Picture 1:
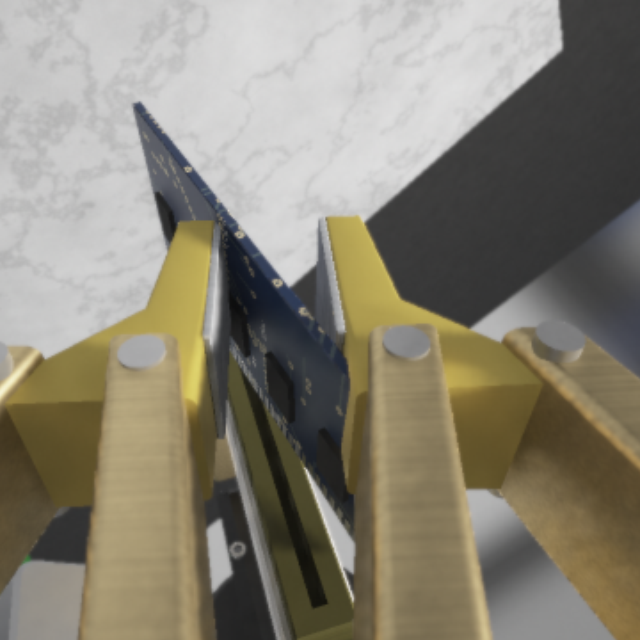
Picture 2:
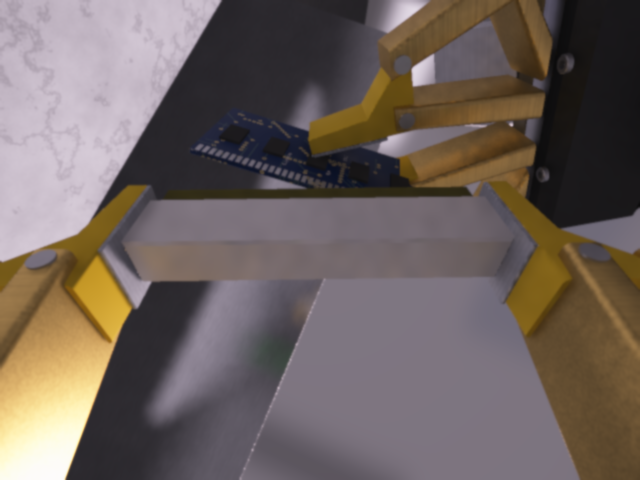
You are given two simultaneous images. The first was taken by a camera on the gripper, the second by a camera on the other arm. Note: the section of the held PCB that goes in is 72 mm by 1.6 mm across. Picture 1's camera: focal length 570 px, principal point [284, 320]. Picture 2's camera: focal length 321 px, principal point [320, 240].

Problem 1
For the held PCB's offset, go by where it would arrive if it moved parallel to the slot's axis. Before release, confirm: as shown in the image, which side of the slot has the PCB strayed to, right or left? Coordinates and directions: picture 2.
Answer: Left
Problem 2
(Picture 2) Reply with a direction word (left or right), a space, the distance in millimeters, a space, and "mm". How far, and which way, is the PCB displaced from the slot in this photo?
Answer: left 2.7 mm
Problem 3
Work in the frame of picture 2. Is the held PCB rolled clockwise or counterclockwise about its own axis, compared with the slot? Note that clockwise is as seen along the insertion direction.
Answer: counterclockwise
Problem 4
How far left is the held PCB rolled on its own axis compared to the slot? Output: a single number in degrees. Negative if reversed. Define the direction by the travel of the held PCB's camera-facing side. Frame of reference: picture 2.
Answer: -14
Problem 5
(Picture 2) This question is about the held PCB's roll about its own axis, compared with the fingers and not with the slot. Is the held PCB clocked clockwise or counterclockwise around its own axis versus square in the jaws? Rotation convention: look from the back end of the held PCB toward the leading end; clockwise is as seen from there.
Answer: counterclockwise
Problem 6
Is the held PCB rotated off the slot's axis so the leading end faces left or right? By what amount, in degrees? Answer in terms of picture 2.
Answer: left, 10°
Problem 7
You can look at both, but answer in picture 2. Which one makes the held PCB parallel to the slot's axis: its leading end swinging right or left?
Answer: right
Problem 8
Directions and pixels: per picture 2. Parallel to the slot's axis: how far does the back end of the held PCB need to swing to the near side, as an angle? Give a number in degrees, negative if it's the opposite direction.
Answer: -1
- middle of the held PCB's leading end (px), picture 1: [249, 373]
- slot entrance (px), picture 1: [258, 411]
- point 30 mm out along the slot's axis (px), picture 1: [241, 280]
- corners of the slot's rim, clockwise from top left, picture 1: [218, 298], [228, 296], [326, 598], [310, 603]
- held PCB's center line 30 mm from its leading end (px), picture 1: [235, 251]
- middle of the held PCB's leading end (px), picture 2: [308, 186]
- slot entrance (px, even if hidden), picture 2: [318, 201]
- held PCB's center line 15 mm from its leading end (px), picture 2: [317, 163]
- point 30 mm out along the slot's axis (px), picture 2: [317, 153]
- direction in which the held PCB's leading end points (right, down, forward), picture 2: [-0.16, 0.65, -0.75]
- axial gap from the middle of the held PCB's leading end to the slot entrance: 7.3 mm
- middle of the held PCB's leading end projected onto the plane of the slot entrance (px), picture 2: [308, 200]
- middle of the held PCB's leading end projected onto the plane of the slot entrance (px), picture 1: [253, 401]
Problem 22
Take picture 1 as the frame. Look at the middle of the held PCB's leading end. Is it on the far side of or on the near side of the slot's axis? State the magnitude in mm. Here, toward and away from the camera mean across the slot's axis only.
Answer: far side, 2.6 mm
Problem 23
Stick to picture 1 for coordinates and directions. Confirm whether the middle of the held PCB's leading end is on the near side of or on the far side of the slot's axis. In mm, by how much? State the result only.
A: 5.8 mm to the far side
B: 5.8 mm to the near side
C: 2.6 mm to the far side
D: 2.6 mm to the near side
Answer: C
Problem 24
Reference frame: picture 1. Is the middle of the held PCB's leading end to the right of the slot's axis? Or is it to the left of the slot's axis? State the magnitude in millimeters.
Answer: left, 0.8 mm
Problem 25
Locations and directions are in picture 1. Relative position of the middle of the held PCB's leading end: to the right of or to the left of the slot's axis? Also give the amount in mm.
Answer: left, 0.8 mm
